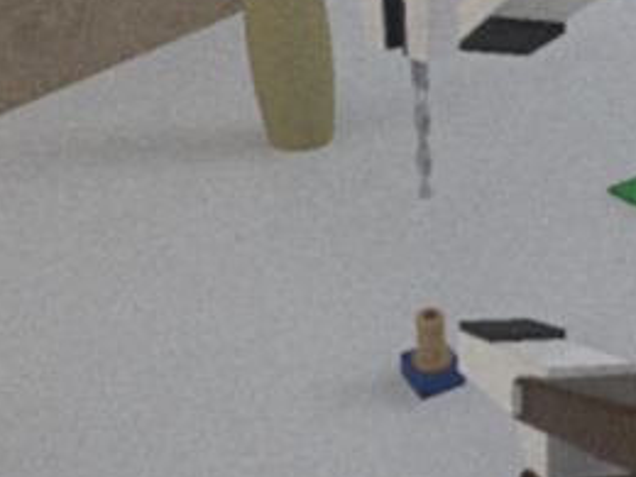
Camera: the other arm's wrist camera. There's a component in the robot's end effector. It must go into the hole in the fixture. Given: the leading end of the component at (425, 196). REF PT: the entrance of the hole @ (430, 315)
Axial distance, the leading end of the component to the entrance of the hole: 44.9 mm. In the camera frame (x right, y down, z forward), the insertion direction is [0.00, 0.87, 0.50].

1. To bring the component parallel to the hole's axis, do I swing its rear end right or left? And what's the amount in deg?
0 degrees
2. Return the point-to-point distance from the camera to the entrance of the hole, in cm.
26.3 cm
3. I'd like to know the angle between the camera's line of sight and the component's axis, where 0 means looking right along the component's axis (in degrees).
63 degrees
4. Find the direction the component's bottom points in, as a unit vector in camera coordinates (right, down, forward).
[0.00, 0.87, 0.50]
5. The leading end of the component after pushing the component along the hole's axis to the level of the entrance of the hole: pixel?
(430, 314)
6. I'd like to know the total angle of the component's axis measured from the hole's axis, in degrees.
0 degrees
